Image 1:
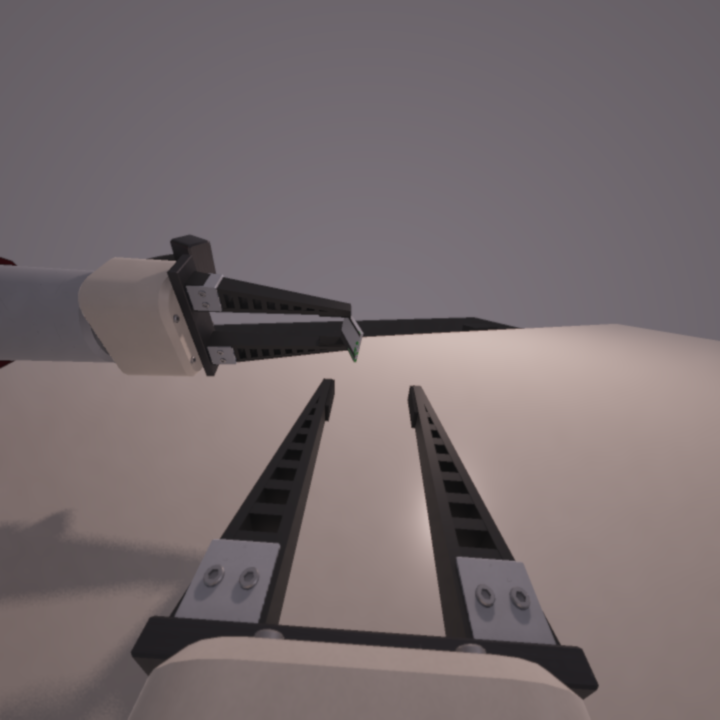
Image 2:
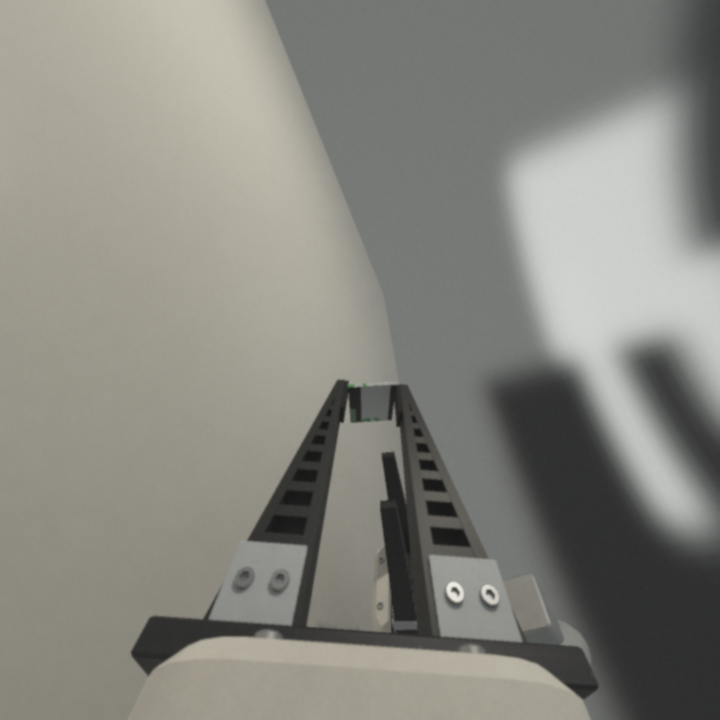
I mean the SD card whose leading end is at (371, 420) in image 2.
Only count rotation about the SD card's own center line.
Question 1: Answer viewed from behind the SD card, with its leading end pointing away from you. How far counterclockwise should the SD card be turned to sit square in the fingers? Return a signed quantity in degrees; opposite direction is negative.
-8
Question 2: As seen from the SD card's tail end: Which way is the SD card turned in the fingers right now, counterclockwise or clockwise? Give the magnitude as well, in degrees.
counterclockwise, 8 degrees
